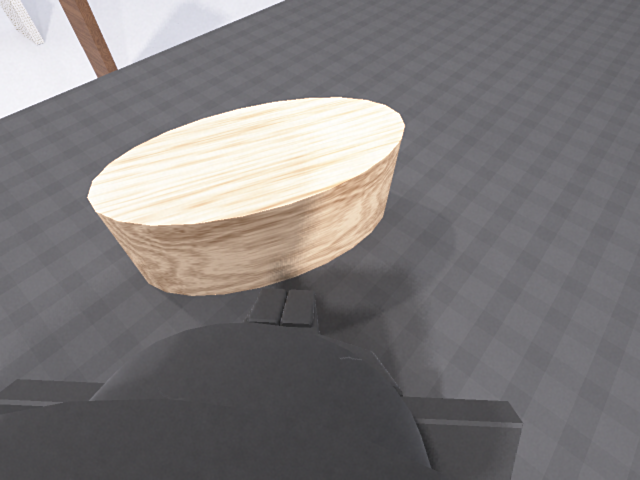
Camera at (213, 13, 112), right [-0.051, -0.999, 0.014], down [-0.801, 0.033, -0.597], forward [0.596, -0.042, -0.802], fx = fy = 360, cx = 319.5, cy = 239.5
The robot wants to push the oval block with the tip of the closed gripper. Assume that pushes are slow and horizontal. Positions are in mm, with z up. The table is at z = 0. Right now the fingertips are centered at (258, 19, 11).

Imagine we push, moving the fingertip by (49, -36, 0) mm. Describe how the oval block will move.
It slides, and turns counterclockwise by about 15° (seen from above).

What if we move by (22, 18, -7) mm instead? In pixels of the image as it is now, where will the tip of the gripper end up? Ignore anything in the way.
(236, 275)

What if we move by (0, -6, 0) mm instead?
(308, 324)

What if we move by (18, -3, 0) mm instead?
(295, 272)

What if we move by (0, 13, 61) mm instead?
(186, 175)

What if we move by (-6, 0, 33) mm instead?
(278, 288)

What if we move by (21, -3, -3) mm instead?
(295, 270)
